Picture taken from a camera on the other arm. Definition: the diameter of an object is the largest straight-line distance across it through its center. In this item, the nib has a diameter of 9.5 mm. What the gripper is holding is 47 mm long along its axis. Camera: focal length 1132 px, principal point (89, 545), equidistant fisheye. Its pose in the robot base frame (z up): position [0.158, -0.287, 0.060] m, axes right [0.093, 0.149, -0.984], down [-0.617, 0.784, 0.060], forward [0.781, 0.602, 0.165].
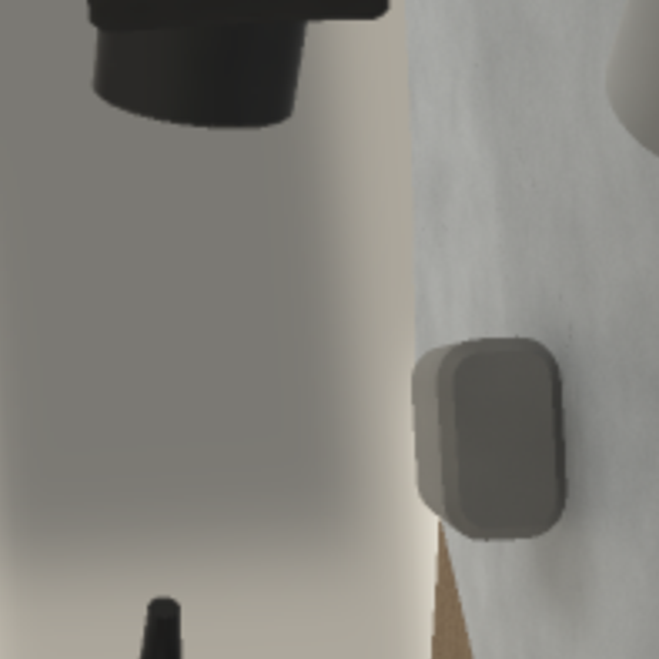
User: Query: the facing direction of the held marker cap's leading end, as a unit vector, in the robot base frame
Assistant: [-0.01, 0.97, 0.23]
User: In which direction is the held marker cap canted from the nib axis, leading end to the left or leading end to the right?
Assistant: left
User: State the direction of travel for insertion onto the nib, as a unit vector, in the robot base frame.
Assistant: [0.00, 0.99, 0.15]
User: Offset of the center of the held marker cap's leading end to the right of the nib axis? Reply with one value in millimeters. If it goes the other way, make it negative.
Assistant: 0.3
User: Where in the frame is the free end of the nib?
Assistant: (163, 607)
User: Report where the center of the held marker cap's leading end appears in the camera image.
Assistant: (192, 99)
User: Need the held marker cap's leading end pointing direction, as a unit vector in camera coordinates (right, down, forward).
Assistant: [-0.08, 0.78, 0.62]
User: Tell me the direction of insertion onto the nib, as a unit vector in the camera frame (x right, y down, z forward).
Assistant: [0.00, 0.78, 0.62]
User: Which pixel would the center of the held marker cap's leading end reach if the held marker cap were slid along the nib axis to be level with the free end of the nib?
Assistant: (167, 607)
